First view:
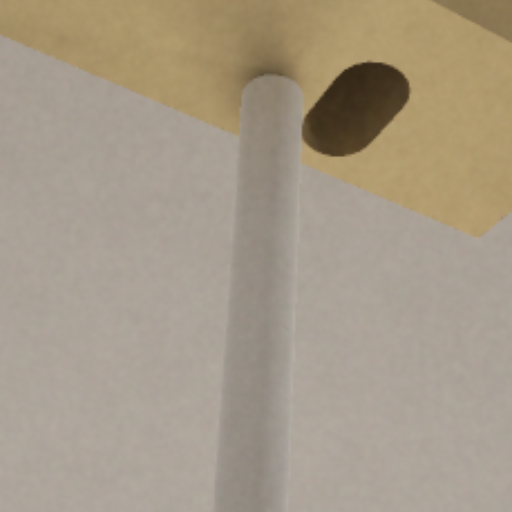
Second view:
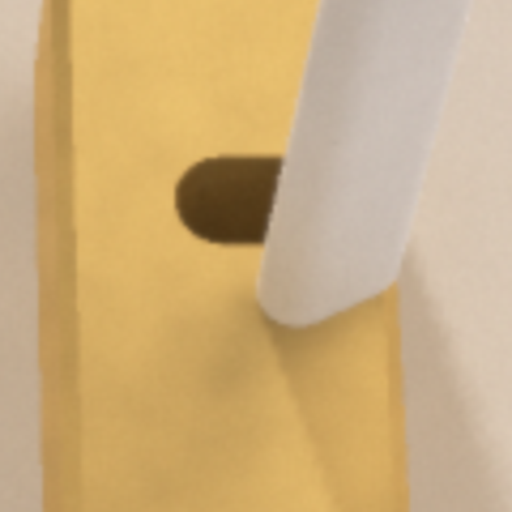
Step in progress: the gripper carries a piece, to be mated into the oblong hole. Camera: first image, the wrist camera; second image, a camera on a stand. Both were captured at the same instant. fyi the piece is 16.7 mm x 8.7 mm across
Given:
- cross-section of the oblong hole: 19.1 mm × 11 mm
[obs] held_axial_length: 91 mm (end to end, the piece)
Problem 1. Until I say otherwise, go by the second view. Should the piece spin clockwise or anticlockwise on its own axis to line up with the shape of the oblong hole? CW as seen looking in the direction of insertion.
Clockwise
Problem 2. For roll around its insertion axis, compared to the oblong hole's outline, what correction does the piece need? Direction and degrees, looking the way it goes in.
Clockwise 28°
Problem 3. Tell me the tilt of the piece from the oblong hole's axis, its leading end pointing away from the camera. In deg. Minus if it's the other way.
-2
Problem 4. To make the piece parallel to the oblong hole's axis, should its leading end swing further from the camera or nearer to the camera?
Further
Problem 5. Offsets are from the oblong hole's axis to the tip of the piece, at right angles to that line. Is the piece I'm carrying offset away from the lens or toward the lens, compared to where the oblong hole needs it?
It's offset toward the lens.
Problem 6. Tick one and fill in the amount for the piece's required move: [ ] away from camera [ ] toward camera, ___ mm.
Away from camera, 8 mm
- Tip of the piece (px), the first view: [271, 118]
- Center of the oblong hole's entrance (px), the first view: [353, 112]
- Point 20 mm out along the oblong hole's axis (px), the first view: [349, 224]
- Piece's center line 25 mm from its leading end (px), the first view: [264, 262]
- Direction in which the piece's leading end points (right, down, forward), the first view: [0.07, -0.91, 0.41]
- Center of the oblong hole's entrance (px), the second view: [261, 200]
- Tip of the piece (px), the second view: [327, 276]
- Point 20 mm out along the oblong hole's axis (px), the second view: [279, 113]
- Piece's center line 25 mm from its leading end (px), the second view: [356, 162]
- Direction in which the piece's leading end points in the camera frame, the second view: [0.03, 0.43, 0.90]
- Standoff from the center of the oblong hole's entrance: 0 mm
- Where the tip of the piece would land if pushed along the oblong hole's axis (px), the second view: [327, 278]
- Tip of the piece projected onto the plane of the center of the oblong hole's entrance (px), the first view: [271, 117]
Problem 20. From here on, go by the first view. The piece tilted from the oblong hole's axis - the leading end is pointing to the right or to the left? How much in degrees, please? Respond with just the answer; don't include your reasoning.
1° left
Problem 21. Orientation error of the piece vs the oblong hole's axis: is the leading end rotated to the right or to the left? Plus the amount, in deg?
1° left
